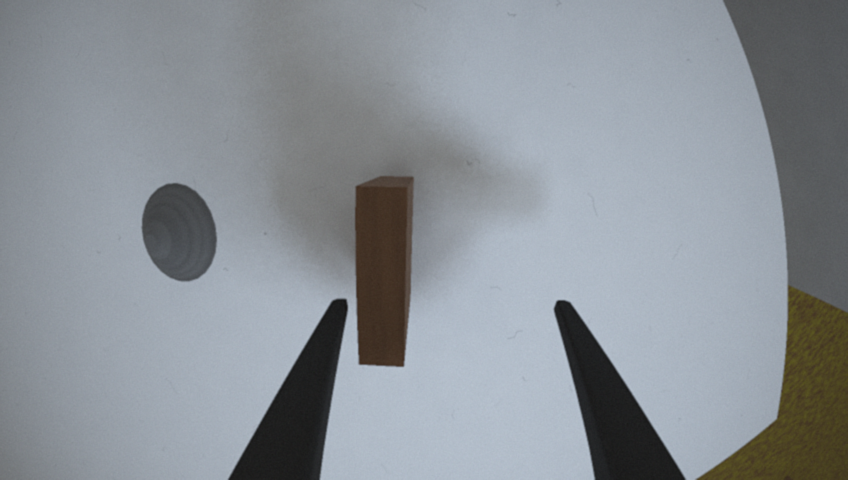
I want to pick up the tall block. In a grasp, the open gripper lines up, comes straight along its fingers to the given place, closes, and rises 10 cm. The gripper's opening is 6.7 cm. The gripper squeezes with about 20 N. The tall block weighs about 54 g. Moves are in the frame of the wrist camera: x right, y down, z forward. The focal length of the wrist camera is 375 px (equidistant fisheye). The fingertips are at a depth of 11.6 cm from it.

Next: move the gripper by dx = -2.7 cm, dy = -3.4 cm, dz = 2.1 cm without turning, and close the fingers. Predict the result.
It's held firmly, and lifts cleanly.

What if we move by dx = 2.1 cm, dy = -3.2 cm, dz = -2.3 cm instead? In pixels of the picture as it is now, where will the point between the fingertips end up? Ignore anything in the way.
[543, 196]

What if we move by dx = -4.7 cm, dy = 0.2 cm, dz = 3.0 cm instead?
[331, 296]

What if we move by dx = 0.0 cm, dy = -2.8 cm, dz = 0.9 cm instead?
[451, 218]

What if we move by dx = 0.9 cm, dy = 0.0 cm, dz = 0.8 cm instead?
[479, 301]

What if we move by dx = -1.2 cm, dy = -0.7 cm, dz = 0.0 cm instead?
[413, 284]

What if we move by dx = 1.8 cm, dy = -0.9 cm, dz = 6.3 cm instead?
[479, 263]

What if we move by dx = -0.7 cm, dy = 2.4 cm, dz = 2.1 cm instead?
[429, 356]

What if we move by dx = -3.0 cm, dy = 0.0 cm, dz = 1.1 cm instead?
[364, 300]
